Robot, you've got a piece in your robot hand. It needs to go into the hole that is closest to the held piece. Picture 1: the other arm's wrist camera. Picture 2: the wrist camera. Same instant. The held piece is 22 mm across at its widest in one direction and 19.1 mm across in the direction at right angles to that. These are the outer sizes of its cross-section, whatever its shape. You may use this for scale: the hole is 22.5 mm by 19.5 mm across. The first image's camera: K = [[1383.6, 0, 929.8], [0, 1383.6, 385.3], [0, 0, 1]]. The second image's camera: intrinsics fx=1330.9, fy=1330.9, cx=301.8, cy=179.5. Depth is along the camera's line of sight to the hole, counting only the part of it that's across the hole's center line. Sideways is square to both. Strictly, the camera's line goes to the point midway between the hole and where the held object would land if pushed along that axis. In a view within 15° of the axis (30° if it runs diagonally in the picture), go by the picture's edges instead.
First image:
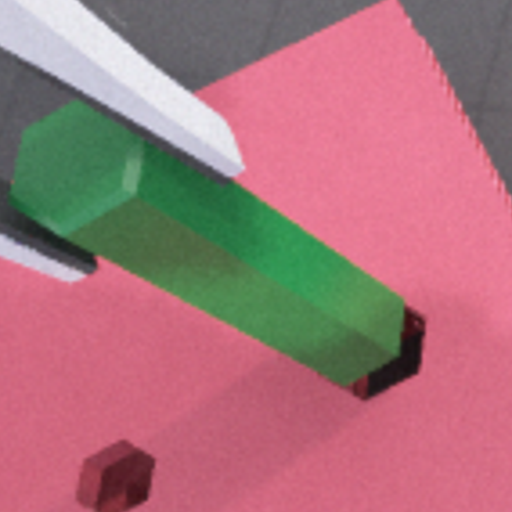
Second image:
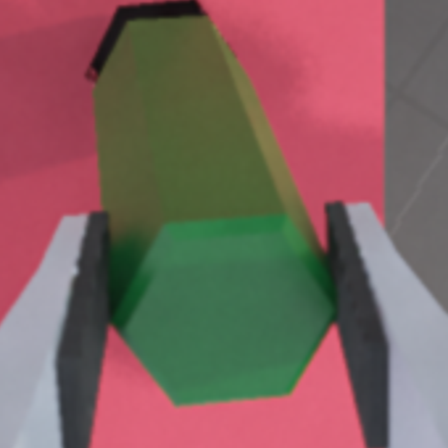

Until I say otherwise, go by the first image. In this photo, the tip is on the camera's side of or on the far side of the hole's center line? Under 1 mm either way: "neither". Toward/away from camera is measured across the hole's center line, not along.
neither
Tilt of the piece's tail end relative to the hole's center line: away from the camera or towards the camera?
Away
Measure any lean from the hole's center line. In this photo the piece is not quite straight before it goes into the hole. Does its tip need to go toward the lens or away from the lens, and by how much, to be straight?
Away from the lens, 4°
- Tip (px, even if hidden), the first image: (356, 331)
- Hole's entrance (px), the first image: (372, 345)
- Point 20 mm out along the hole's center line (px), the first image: (324, 304)
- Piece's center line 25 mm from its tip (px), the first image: (275, 281)
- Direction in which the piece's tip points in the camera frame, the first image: [0.15, 0.29, 0.95]
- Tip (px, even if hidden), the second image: (171, 82)
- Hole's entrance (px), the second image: (162, 66)
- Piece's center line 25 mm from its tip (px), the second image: (187, 144)
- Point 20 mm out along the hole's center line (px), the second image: (190, 113)
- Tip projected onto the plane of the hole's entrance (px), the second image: (162, 66)
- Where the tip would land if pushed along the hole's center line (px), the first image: (372, 345)
